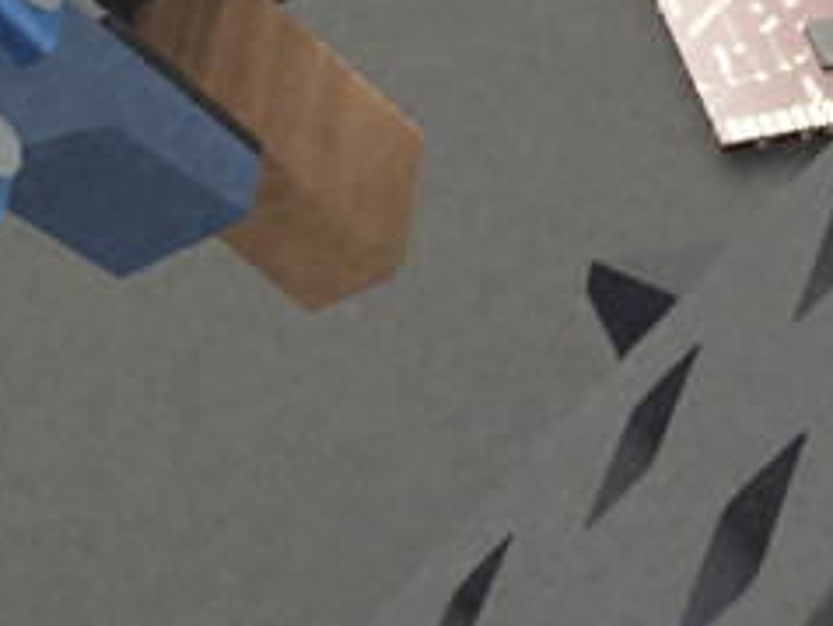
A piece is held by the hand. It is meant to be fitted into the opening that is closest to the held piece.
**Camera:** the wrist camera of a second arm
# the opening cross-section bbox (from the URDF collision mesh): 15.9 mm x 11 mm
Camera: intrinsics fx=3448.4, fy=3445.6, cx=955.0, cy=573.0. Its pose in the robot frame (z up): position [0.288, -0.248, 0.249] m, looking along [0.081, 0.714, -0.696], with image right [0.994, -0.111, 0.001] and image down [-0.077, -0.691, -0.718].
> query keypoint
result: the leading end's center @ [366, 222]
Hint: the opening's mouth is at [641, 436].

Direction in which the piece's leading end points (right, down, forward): [0.55, 0.51, 0.66]
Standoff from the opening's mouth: 27 mm
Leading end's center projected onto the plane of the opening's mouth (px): [649, 413]
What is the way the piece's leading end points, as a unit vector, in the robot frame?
[0.56, 0.06, -0.82]
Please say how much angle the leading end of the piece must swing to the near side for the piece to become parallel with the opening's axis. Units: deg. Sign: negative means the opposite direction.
25
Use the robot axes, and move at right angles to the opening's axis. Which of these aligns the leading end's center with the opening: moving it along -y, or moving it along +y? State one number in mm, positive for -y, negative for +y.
3
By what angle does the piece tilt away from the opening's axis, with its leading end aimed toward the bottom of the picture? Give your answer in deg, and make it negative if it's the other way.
6
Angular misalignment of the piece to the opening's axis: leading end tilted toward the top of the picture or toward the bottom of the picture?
Down
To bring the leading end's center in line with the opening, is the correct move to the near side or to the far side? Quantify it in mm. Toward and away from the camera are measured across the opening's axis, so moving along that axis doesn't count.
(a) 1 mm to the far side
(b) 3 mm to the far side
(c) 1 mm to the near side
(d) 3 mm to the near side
d
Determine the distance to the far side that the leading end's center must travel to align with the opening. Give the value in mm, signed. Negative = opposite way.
-3
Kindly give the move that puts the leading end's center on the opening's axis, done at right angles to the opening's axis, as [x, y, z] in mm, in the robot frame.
[-0.7, -3.3, 0.5]
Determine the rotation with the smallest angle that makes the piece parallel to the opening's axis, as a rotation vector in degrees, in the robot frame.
[-14, -18, -11]
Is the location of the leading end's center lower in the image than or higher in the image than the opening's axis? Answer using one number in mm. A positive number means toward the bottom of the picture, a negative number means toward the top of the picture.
-2
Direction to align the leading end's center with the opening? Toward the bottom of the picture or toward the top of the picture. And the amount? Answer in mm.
2 mm down
